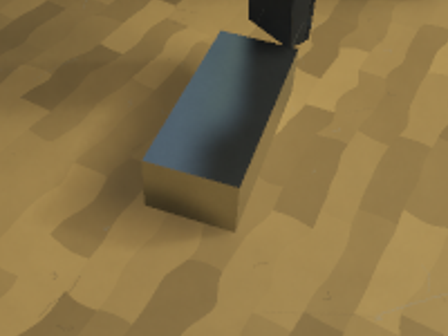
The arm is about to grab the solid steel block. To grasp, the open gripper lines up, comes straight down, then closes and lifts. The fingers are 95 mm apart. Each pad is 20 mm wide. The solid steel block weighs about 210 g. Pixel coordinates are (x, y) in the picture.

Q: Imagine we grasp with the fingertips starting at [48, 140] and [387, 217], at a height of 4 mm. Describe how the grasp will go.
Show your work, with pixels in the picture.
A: Way in: clear.
The fingers overlap it by 13 mm from their tips.
Width at the pads: 25 mm
Once gripped, the pads press on it head-on.
Weight: about 210 g
Center of mass: [227, 121], 19 mm horizontally from the middle of where it's gripped
The pads can hold that.
Answer: It's held firmly, and lifts cleanly.
